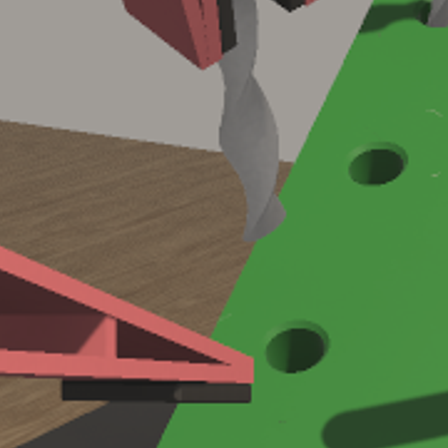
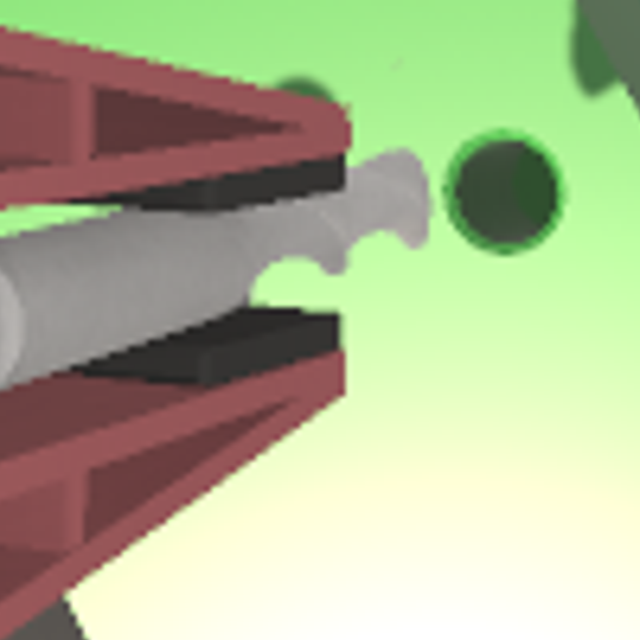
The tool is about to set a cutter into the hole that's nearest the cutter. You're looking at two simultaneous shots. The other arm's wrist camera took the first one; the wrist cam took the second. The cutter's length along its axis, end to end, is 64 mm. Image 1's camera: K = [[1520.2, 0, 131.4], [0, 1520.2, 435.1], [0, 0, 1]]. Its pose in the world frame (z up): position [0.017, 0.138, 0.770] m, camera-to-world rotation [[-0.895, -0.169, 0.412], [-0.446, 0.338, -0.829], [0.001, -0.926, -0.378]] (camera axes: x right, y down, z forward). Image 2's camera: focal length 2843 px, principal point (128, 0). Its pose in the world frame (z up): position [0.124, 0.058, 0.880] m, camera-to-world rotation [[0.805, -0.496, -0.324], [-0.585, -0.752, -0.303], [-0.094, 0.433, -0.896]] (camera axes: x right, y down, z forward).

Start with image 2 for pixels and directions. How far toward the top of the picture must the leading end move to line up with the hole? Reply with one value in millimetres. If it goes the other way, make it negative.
-0.6
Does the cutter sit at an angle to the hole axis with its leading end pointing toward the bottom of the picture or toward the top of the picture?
up
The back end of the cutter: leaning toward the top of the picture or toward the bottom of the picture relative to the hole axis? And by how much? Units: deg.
down, 2 degrees
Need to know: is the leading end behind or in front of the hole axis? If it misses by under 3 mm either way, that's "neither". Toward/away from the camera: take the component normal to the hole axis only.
neither
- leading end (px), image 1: (264, 225)
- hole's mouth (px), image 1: (294, 346)
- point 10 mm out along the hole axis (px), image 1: (280, 288)
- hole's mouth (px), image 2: (503, 192)
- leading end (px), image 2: (408, 198)
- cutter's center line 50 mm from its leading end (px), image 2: (83, 288)
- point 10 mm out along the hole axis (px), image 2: (463, 199)
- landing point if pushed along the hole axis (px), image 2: (497, 184)
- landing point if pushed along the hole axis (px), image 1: (293, 350)
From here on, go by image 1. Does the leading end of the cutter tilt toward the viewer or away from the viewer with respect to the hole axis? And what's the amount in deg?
toward, 1 degree
